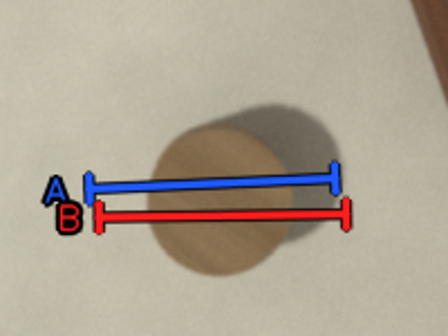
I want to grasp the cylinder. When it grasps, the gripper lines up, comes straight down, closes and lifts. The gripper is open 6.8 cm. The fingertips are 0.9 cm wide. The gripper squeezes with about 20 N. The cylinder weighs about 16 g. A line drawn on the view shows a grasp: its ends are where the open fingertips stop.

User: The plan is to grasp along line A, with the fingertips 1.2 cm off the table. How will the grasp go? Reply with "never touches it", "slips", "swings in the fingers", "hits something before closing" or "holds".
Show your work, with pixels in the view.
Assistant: Open fingertips: [89, 189] and [335, 178]
Way in: clear.
The fingers overlap it by 0.9 cm from their tips.
Width at the pads: 3.8 cm
Once gripped, the pads press on it head-on.
Weight: about 16 g
Center of mass: [219, 196], 0.4 cm horizontally from the middle of where it's gripped
The pads can hold that.
Answer: holds
